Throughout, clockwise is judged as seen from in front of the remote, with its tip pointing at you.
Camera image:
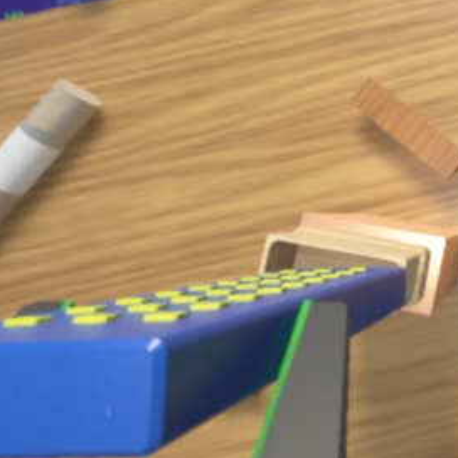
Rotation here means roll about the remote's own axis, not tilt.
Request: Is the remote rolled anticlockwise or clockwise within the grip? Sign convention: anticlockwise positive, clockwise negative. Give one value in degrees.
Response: -2

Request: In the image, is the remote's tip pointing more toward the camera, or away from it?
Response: Away
